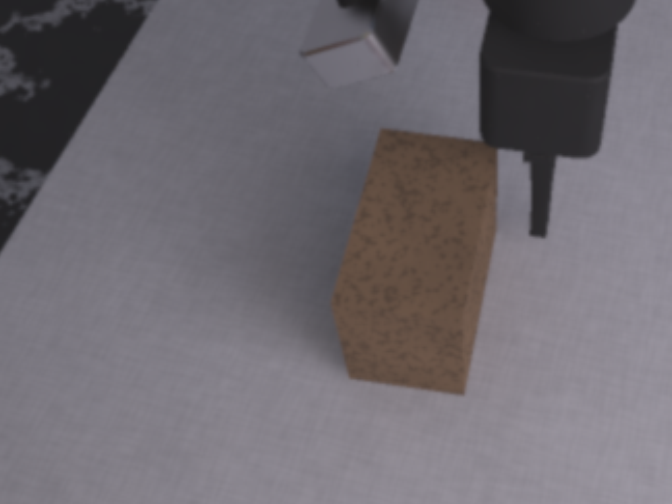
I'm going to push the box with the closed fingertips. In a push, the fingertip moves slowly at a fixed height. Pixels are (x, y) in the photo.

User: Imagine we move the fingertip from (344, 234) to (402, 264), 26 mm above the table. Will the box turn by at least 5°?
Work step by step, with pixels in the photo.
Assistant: In the photo, it goes mostly right.
The center of mass is at (422, 262). Projected to the push's height, it's at (423, 275).
The push's line passes through the center of mass.
Pushing right, through the center of mass, slides it with almost no turn.
Answer: No.
